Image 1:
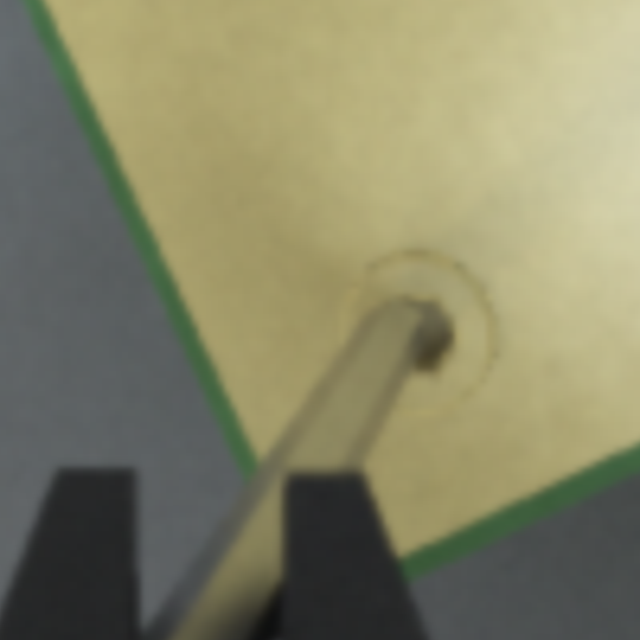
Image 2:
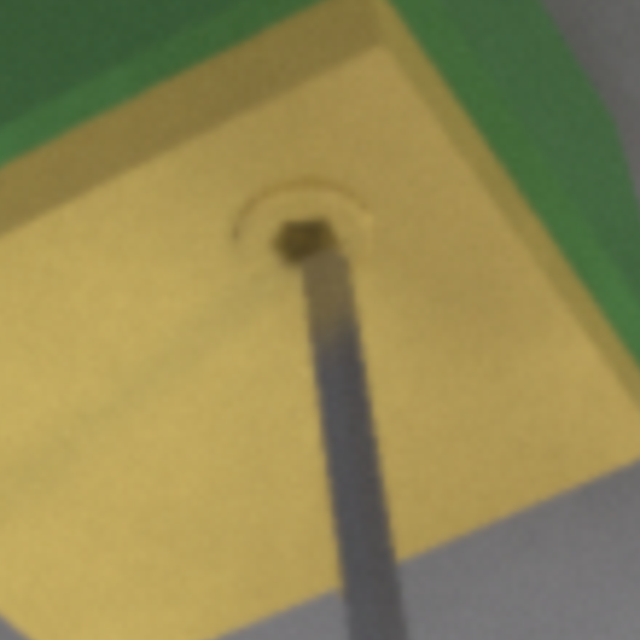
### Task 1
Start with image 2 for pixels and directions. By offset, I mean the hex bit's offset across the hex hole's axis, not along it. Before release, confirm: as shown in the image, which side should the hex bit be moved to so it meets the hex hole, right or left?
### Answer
Left
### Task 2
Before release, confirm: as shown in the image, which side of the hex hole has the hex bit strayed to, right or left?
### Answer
Right
